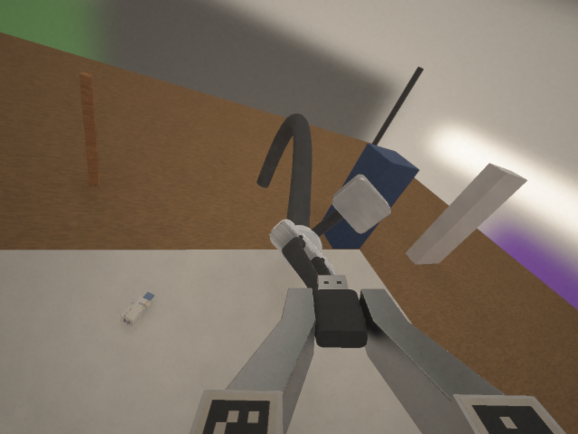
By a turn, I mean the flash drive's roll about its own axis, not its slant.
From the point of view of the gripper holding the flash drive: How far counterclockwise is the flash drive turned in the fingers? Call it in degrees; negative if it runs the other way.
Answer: 3.3
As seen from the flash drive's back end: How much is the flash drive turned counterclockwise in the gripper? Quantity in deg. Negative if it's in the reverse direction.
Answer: 3.3
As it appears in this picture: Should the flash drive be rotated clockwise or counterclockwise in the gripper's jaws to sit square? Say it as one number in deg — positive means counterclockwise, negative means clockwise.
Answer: -3.3
